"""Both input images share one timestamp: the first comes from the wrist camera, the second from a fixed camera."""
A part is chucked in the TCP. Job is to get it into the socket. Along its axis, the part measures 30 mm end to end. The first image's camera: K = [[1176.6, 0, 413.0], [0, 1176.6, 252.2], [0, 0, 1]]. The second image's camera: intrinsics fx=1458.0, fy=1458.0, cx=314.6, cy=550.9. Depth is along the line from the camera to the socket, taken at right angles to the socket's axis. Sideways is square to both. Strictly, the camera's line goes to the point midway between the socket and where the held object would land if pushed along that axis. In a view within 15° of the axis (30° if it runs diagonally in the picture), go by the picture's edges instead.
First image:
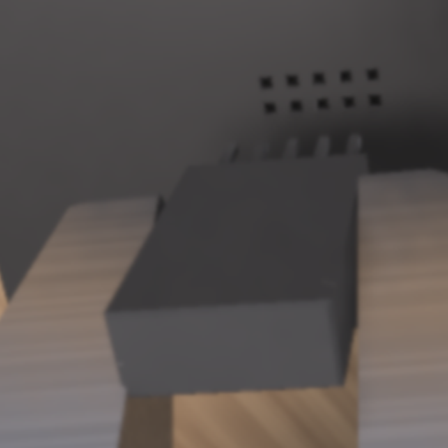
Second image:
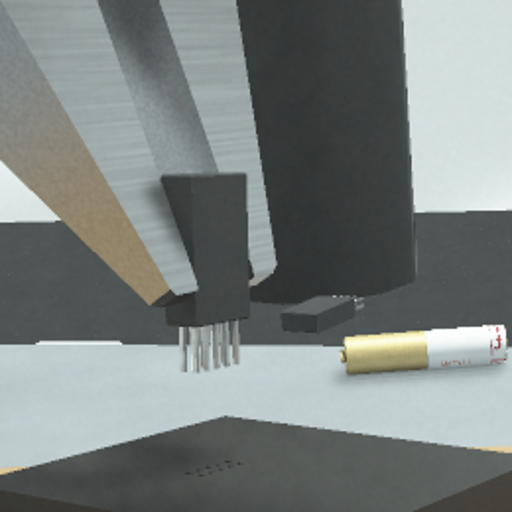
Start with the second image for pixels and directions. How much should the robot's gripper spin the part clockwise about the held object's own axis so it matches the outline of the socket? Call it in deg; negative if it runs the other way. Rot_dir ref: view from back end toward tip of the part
0
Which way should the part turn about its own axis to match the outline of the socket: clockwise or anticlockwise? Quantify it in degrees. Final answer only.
0°
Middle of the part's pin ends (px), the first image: (296, 157)
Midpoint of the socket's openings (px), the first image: (320, 92)
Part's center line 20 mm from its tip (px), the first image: (254, 272)
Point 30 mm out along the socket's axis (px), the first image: (268, 228)
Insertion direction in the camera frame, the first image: [0.06, -0.45, 0.89]
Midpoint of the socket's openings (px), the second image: (213, 468)
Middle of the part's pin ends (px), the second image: (210, 368)
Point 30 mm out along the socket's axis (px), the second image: (208, 282)
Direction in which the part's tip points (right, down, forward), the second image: [0.01, 0.96, 0.28]
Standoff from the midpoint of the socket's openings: 16 mm
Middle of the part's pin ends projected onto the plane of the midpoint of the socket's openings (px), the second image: (213, 468)
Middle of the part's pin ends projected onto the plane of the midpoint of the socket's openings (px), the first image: (321, 92)
